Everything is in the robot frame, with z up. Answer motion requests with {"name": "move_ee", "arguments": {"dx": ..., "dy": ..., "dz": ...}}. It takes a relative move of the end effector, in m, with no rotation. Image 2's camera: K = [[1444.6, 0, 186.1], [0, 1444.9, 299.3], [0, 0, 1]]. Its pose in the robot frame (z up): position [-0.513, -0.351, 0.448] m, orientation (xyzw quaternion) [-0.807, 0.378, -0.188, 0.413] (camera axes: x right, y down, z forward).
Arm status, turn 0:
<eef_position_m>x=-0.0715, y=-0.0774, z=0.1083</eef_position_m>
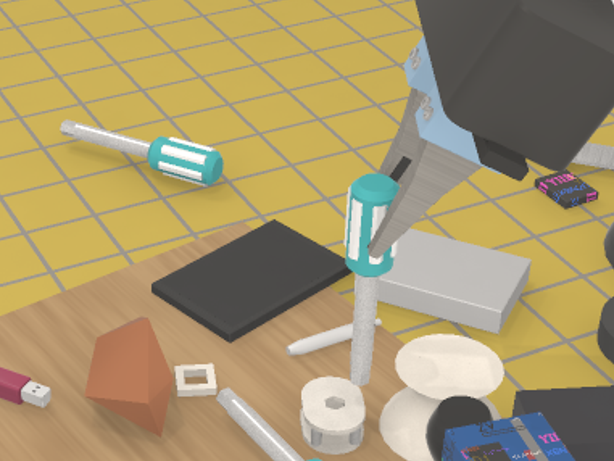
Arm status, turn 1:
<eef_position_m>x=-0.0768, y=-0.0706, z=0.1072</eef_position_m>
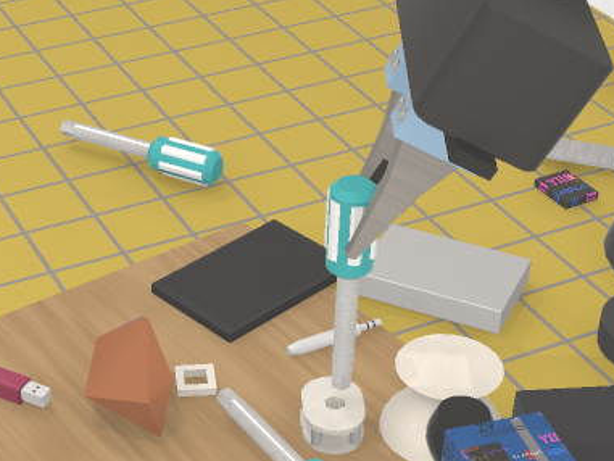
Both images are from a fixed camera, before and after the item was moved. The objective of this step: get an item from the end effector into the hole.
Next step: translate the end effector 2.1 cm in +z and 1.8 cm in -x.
{"name": "move_ee", "arguments": {"dx": -0.0180, "dy": 0.0000, "dz": 0.0210}}
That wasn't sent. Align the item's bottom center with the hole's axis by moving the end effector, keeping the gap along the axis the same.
{"name": "move_ee", "arguments": {"dx": -0.0018, "dy": 0.0016, "dz": 0.0000}}
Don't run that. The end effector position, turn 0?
x=-0.0715, y=-0.0774, z=0.1083
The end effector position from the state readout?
x=-0.0768, y=-0.0706, z=0.1072
